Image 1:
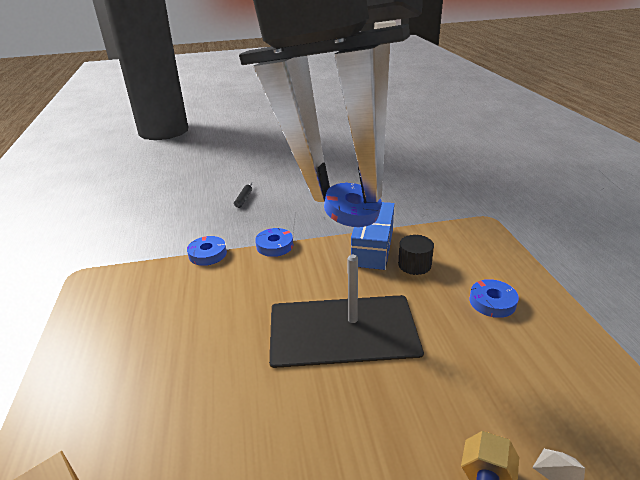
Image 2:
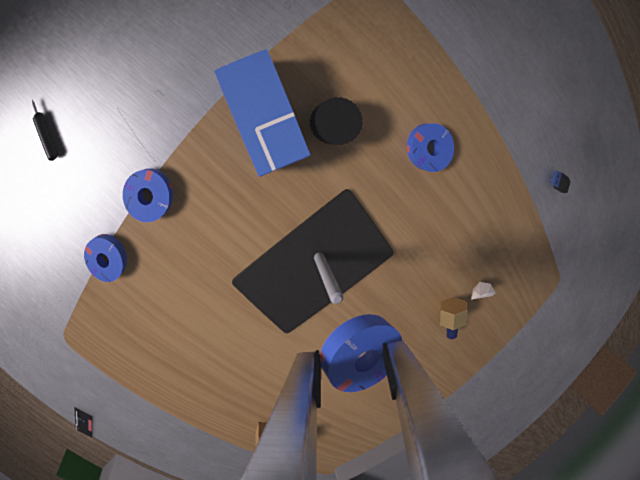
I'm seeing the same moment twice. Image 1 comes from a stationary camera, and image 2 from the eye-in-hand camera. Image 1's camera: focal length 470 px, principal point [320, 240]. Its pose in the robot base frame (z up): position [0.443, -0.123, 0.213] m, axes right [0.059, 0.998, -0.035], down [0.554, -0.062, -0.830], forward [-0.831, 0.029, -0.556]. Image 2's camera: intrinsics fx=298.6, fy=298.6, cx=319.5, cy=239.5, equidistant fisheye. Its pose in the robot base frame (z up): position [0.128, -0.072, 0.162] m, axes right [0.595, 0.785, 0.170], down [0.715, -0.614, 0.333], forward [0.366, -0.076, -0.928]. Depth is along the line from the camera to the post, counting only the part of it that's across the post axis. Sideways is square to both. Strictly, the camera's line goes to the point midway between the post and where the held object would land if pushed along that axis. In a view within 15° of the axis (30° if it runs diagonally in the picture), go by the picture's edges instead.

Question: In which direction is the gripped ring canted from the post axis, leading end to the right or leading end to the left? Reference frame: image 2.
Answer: left
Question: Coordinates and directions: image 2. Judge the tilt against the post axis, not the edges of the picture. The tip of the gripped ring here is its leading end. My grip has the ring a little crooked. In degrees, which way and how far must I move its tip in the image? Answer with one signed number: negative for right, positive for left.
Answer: -12°
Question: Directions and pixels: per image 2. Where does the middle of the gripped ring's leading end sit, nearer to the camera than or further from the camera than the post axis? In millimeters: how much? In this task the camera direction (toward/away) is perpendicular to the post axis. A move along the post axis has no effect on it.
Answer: 2.4 mm further
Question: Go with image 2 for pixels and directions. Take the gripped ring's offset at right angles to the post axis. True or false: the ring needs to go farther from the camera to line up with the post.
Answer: False
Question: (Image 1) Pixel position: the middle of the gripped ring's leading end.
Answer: [351, 210]
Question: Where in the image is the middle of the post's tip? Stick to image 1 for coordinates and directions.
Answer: [352, 256]
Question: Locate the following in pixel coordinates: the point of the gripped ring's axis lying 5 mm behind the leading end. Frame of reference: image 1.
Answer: [352, 203]
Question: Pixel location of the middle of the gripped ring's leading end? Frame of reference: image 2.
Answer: [357, 348]
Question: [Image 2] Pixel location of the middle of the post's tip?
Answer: [337, 299]
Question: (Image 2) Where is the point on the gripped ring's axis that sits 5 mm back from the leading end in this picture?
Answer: [363, 355]
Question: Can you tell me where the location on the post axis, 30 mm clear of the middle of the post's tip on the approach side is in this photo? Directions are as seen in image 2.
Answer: [354, 336]
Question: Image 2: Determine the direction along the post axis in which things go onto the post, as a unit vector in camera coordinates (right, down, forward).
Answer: [-0.17, -0.33, 0.93]
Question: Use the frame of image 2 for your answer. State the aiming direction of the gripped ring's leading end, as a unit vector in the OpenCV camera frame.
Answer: [-0.37, -0.29, 0.88]
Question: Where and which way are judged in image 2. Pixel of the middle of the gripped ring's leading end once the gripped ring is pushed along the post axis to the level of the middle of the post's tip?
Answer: [337, 304]
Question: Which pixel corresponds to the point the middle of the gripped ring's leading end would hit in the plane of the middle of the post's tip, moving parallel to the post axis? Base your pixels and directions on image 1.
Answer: [351, 258]
